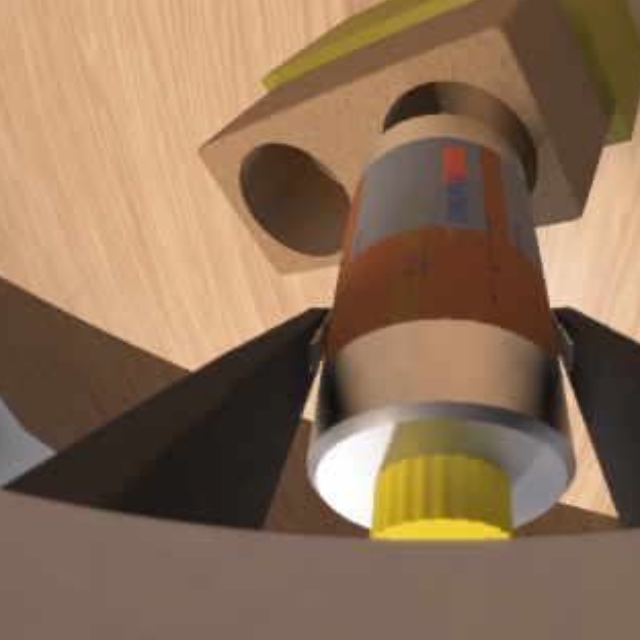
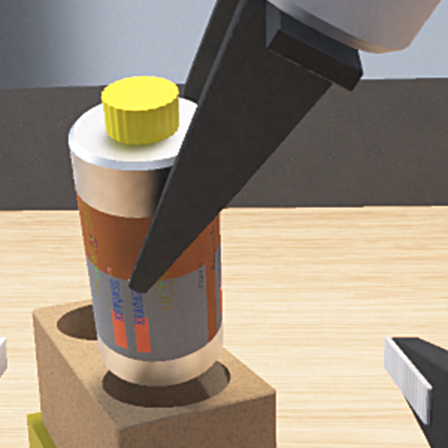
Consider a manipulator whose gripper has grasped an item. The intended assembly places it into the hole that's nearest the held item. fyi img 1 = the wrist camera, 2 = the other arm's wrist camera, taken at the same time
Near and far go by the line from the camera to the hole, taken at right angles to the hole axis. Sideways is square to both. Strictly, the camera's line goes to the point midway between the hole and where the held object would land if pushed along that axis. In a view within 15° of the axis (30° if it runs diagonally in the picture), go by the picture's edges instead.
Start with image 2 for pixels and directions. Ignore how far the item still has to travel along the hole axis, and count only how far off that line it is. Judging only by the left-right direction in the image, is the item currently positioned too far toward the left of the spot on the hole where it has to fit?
Yes

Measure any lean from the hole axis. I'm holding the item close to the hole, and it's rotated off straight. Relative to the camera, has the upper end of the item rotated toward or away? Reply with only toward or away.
toward

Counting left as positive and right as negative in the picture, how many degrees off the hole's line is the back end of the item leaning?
1.6°

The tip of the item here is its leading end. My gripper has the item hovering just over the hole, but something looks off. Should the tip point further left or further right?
Further left.
